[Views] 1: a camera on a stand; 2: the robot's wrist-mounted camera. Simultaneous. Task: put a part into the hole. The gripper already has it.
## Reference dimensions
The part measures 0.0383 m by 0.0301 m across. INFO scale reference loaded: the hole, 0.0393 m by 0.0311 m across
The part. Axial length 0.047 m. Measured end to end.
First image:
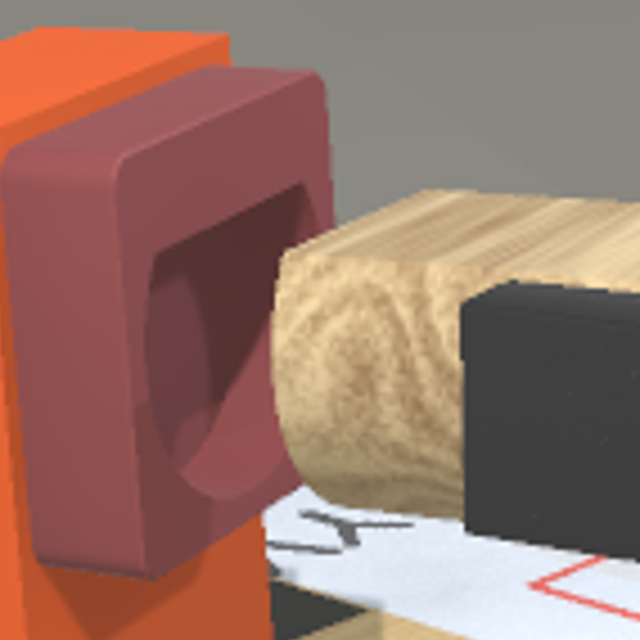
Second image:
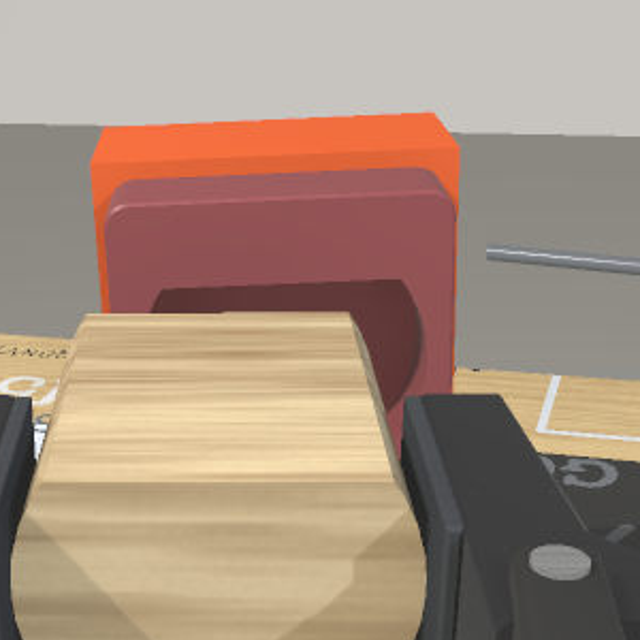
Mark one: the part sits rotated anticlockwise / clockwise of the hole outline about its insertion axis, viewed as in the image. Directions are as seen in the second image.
clockwise
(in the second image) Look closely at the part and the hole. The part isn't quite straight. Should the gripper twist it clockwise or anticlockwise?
anticlockwise
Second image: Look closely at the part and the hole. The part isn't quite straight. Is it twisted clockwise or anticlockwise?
clockwise
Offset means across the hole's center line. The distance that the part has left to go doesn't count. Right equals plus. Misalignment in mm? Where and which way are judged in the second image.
-8.7 mm
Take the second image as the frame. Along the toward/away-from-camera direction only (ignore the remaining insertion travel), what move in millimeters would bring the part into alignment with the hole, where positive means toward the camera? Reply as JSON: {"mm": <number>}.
{"mm": -3.7}
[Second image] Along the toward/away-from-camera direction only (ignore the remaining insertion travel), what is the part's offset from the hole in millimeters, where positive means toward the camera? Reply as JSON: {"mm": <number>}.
{"mm": 3.7}
